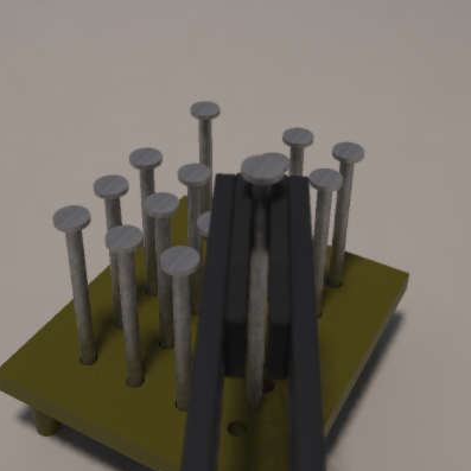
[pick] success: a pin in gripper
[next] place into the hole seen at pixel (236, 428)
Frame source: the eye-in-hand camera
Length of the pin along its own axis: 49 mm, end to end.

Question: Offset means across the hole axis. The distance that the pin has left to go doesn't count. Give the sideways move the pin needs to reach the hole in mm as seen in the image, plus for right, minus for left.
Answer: -2.7 mm
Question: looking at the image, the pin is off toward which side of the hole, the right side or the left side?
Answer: the right side
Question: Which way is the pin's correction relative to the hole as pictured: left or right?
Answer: Left
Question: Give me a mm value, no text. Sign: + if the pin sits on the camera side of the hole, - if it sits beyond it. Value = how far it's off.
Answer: -3.1
